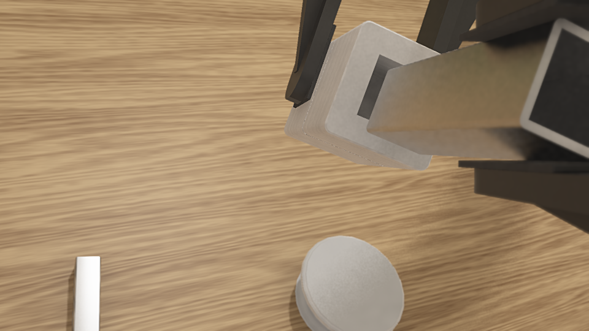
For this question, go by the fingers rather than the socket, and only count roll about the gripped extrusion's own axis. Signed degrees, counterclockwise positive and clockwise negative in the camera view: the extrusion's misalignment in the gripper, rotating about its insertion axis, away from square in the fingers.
-21°

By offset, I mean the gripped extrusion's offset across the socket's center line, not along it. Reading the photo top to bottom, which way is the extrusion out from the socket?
Toward the bottom

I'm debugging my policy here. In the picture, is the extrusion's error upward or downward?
Downward

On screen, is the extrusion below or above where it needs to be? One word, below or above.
below

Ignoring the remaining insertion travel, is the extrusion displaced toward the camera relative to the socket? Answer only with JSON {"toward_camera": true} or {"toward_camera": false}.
{"toward_camera": true}

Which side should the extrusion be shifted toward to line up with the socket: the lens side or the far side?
the far side
